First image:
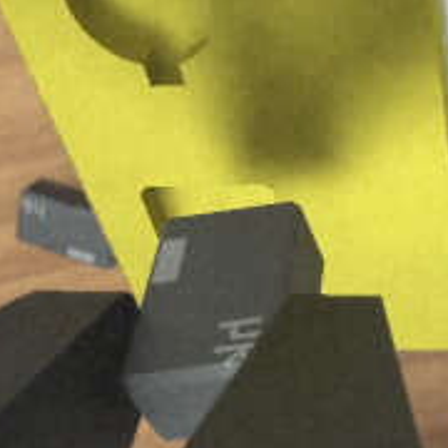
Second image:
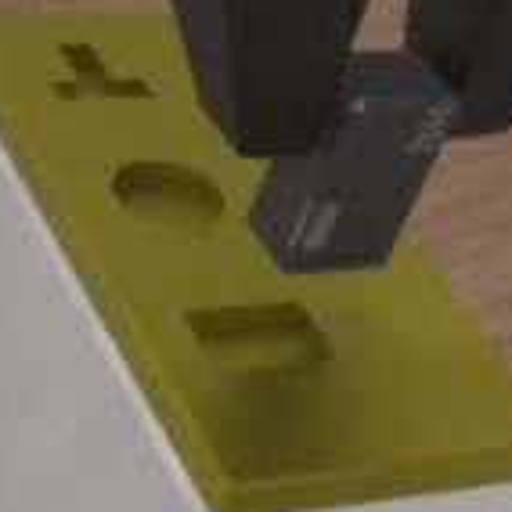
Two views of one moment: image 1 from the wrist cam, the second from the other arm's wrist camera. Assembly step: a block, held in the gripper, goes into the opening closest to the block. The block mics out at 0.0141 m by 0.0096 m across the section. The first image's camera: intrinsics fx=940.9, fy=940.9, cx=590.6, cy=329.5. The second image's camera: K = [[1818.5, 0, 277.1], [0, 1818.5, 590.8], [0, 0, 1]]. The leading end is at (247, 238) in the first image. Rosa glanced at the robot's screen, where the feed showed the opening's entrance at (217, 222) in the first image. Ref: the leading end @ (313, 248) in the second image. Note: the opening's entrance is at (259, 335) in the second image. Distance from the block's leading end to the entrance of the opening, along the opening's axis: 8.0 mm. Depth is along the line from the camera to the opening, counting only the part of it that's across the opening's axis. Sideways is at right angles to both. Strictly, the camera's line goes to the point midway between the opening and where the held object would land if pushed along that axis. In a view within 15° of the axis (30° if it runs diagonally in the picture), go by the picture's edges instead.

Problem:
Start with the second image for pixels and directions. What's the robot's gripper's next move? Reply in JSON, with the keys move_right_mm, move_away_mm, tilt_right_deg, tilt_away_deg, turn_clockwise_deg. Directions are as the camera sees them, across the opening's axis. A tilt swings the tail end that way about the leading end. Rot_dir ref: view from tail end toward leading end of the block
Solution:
{"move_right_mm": -2.9, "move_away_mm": -7.0, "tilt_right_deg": -6, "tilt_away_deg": 1, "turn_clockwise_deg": 5}

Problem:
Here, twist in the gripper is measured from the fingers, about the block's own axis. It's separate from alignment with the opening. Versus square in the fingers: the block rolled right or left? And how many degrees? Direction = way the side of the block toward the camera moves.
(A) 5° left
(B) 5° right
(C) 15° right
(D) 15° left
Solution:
B
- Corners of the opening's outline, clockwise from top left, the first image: (136, 187), (271, 184), (292, 256), (166, 258)
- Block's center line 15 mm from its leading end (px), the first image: (226, 346)
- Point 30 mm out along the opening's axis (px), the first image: (134, 426)
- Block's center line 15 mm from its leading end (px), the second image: (363, 134)
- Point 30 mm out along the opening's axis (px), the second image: (330, 92)
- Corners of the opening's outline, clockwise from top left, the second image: (180, 310), (299, 300), (339, 359), (217, 371)
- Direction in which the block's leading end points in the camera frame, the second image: [-0.33, 0.65, 0.69]
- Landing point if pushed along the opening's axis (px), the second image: (295, 307)
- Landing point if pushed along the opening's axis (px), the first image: (264, 192)
